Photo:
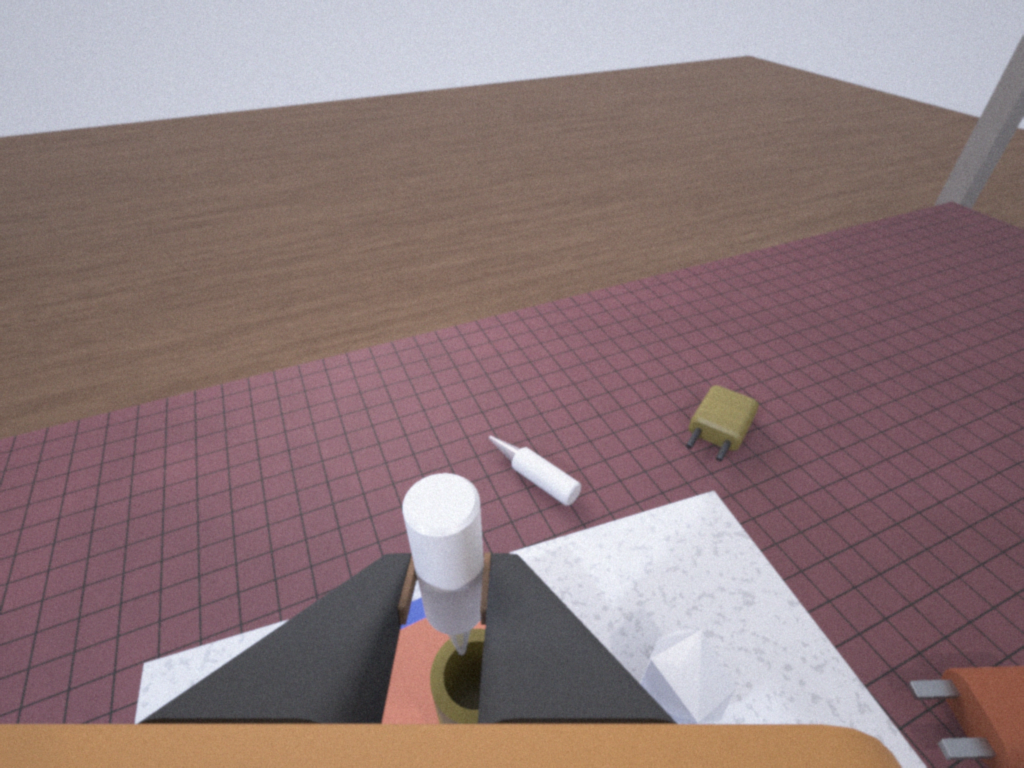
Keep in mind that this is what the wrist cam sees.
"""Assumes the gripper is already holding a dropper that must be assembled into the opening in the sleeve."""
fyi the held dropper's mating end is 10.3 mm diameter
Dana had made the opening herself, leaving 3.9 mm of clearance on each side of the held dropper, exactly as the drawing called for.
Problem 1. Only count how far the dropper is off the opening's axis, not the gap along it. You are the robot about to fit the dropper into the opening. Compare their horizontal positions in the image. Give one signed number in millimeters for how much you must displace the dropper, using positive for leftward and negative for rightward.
-3.2 mm
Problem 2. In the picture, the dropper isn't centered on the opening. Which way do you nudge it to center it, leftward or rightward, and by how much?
Rightward, 3.2 mm
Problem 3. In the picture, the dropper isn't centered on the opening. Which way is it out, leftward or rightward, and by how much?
Leftward, 3.2 mm
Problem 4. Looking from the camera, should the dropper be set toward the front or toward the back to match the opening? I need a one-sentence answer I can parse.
It should be set toward the front.
